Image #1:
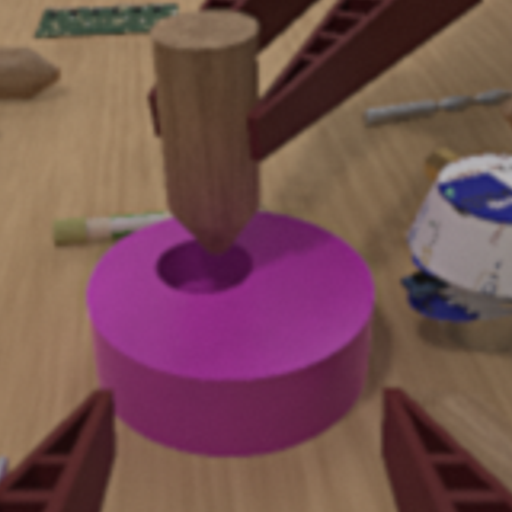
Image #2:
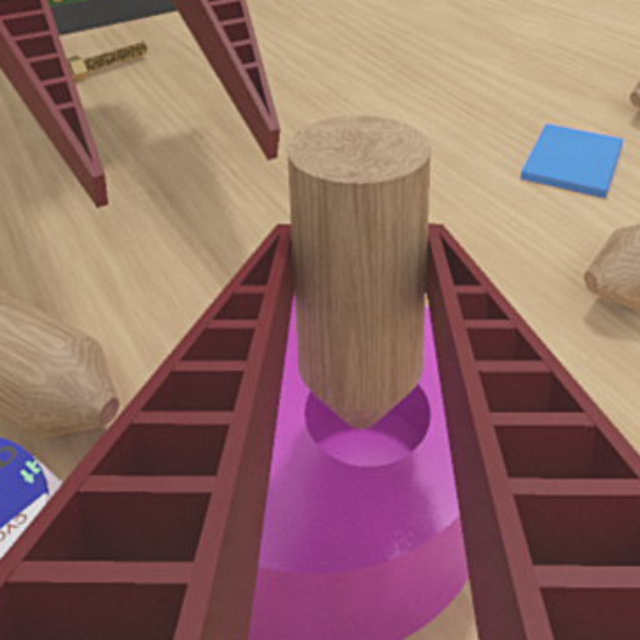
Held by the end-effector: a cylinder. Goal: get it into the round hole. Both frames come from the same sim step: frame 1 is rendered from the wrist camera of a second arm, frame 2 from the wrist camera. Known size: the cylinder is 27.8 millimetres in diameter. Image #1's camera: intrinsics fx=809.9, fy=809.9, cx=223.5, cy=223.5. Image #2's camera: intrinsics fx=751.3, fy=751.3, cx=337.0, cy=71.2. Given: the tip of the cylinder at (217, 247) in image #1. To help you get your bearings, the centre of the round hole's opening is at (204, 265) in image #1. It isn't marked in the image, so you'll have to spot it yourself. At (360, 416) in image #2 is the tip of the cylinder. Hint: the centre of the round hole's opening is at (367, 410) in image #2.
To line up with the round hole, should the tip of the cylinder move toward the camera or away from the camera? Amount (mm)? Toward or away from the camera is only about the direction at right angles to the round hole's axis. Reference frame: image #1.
3.5 mm toward
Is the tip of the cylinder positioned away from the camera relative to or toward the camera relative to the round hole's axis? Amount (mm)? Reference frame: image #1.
3.5 mm away
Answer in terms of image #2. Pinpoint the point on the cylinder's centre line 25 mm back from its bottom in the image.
(360, 329)
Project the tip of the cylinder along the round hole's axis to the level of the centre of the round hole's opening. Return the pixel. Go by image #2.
(361, 428)
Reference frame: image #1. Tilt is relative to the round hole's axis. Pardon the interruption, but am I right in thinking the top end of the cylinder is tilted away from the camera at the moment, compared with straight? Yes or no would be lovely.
No
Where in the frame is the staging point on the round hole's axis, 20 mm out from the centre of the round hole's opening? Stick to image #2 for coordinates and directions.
(367, 345)
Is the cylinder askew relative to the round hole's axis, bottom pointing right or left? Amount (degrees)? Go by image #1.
1° right
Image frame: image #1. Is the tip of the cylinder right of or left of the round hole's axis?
Right
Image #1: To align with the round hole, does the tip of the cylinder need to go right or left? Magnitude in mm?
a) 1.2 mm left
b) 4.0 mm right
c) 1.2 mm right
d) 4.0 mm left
d
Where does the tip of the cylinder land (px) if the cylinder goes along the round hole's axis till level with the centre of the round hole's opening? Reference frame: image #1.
(217, 258)
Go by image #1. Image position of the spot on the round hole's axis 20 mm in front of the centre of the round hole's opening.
(202, 208)
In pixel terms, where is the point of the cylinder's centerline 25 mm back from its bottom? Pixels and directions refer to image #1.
(212, 177)
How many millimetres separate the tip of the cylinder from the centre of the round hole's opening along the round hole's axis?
3.8 mm
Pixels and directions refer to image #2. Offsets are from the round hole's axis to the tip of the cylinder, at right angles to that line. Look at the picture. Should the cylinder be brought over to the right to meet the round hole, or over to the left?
right
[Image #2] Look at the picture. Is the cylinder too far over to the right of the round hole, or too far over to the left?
left
